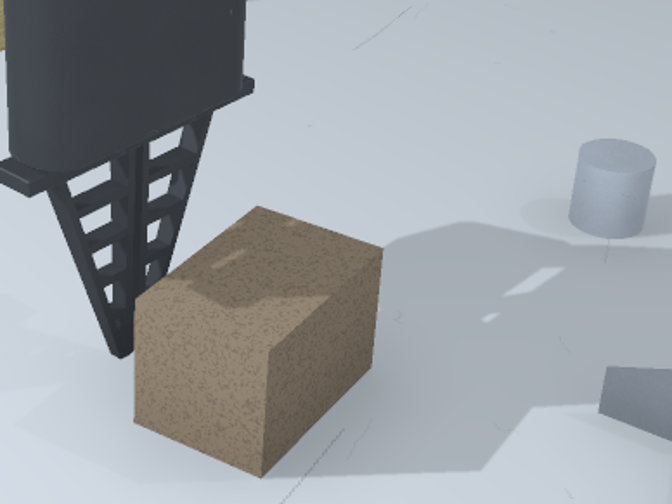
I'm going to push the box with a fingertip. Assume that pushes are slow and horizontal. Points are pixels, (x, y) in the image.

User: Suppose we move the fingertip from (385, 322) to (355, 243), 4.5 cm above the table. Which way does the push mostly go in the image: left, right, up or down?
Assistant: up

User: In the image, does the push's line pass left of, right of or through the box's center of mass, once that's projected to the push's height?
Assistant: Right of it

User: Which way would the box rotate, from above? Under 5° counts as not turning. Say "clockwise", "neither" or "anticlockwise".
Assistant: anticlockwise
